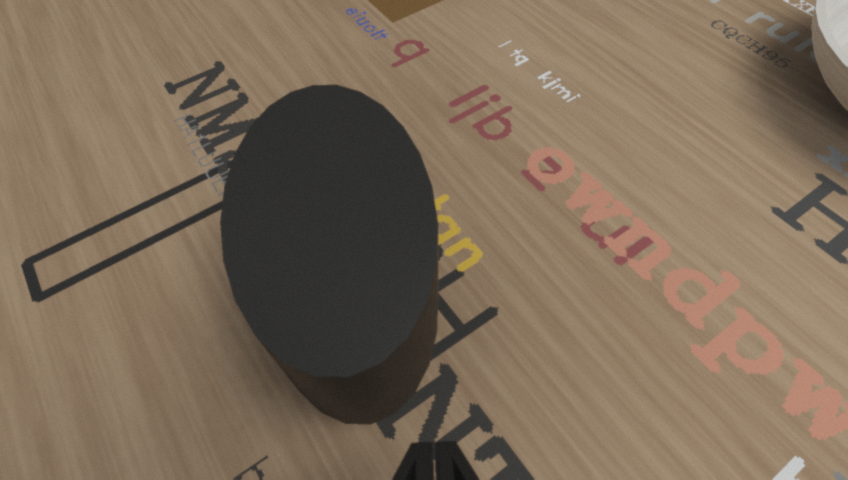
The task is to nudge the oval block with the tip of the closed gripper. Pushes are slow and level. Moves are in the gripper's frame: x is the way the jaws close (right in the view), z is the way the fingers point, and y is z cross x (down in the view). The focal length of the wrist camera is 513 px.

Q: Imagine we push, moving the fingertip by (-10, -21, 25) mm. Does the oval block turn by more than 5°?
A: No.

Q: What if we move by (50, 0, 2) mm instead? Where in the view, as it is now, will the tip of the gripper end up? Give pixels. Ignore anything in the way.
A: (712, 444)

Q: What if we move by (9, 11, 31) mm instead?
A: (468, 407)

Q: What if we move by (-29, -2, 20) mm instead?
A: (298, 393)

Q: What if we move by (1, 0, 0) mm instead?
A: (438, 461)

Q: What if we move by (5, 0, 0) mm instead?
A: (462, 461)

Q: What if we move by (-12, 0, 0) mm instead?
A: (364, 464)

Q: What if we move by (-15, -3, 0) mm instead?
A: (351, 452)
